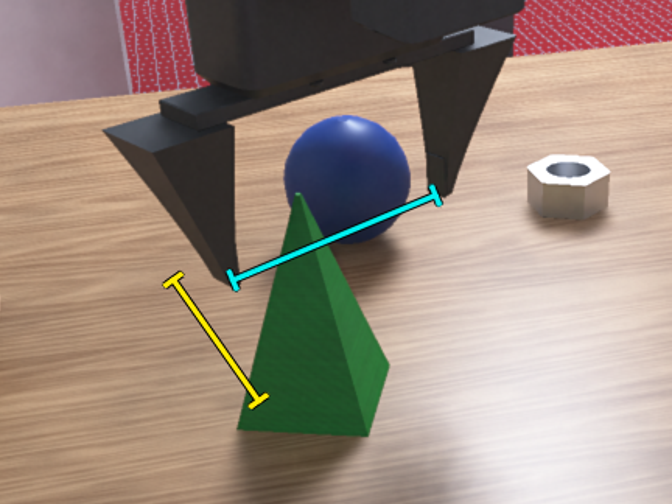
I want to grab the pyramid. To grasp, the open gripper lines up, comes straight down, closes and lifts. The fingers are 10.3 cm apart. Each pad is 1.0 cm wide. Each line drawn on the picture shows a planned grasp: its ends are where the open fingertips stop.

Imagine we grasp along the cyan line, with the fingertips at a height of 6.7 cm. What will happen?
It's held firmly, and lifts cleanly.
